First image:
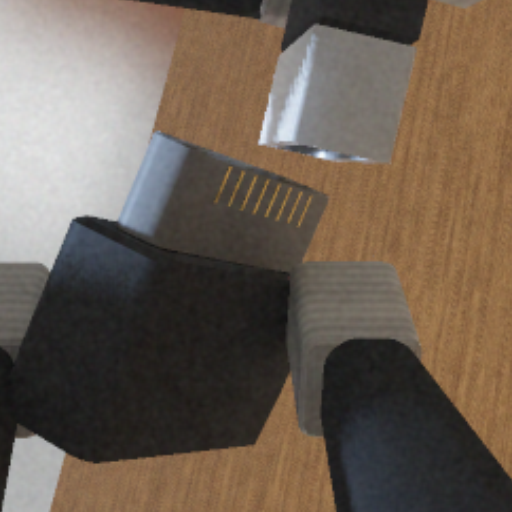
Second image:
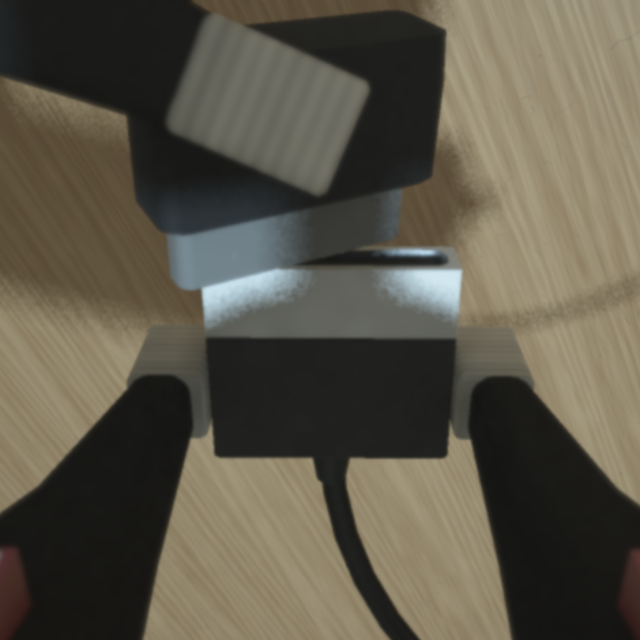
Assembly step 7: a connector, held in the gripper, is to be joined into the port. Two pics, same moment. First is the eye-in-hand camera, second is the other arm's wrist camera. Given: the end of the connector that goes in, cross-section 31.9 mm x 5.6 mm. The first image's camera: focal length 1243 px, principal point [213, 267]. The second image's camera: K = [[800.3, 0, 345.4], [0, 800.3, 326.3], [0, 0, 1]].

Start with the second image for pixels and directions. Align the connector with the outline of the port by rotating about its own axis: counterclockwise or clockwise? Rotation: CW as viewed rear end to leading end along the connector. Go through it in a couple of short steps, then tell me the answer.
Across its leading end, its midline runs from [174, 283] to [391, 229]
Matched to the port, that would run from [167, 248] to [411, 259]
So it's rolled about 30° counterclockwise
Answer: clockwise

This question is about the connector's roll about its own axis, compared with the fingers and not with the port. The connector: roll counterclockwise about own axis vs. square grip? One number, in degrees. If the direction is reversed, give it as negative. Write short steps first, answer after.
Across its leading end, its midline runs from [174, 283] to [391, 229]
Square in the fingers, that would run from [167, 248] to [411, 260]
So it's rolled about 31° counterclockwise
Answer: 31

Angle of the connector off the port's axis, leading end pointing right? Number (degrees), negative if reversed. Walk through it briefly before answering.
Leading end at [290, 254]
20 mm back along its center line: [292, 106]
If it were straight, that would be at [286, 97]
The difference has a component of 6.3 px right
At about 8.47 px/mm, that's 6.3 / 8.47 = 0.7 mm
Its rear end leans asin(0.7 / 20) = 2° that way, so its leading end points left
Answer: -2

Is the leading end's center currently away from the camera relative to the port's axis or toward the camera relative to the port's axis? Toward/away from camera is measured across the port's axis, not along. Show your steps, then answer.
The second image: leading end at [290, 254], port at [331, 257]
The first image: leading end at [251, 166], port at [315, 152]
Let g be the gap along the axis, d the offset away from the second image's camera, and s the offset to the right in the second image
s ≈ -5.6 mm
In the second image it looks 0.4 mm out along the axis: 0.93 g + 0.36 d + 0.01 s = 0.4
In the first image it looks -5.7 mm across the axis (right is positive): 1.0 d - 0.08 s = -5.7
Solving: g = 2.9 mm, d = -6.1 mm
Answer: toward

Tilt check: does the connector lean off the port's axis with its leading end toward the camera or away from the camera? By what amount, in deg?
10 degrees away
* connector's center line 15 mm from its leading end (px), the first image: [191, 307]
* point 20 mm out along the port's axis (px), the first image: [271, 343]
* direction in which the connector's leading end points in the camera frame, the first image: [0.39, -0.91, -0.11]
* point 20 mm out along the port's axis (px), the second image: [332, 111]
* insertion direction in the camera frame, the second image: [-0.01, 0.90, 0.44]
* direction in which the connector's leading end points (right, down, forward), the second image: [-0.05, 0.81, 0.59]
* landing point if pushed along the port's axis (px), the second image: [290, 274]
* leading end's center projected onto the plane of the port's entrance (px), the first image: [258, 138]

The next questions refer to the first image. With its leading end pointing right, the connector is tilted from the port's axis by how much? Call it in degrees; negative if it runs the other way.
10

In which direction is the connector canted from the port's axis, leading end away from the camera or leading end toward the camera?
toward
